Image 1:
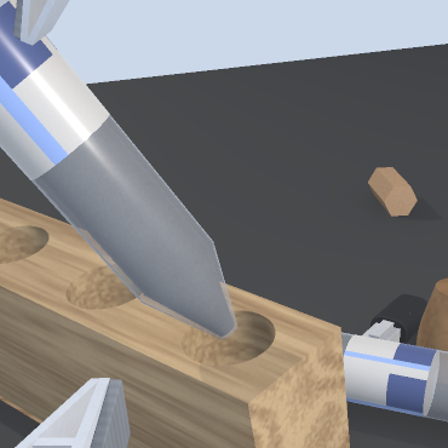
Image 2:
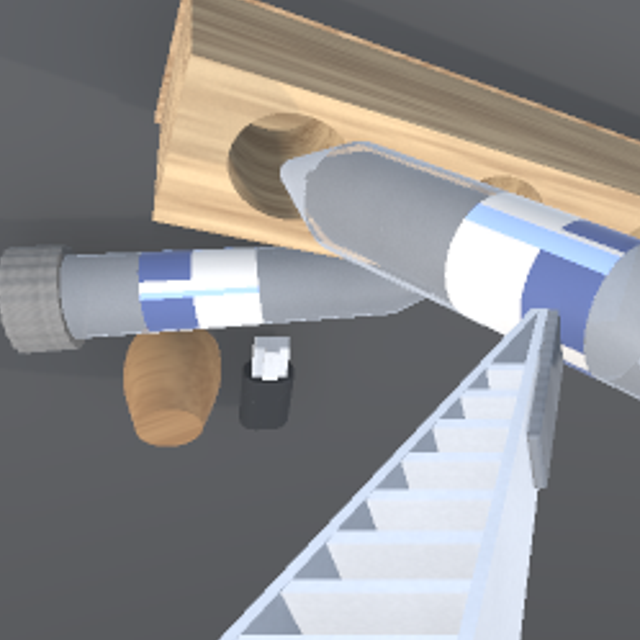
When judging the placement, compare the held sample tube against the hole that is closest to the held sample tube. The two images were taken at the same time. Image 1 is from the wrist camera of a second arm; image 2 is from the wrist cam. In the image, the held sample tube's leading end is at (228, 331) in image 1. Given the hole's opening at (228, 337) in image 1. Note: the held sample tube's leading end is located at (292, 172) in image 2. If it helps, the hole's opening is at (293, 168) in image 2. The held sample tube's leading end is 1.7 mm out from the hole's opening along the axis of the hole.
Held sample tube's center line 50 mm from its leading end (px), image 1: (108, 191)
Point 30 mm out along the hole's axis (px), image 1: (211, 243)
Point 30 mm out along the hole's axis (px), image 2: (306, 229)
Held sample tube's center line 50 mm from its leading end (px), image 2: (444, 235)
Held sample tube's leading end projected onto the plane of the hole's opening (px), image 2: (292, 169)
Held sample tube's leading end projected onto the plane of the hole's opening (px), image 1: (229, 336)
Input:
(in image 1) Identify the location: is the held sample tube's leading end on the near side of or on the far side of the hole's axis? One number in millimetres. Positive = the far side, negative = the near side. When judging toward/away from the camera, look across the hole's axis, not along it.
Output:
0.0
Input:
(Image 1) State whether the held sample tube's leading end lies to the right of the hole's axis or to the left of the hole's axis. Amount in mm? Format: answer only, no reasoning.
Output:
Right, 0.3 mm
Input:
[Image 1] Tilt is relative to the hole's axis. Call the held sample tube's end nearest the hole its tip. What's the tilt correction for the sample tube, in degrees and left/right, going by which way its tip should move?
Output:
28° left
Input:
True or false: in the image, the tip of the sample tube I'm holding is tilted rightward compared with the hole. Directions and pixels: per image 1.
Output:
True
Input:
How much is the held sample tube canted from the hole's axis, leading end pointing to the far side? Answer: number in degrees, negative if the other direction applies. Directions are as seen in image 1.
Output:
-11
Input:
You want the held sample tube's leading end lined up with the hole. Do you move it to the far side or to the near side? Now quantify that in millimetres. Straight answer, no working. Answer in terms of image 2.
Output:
Near side, 0.1 mm
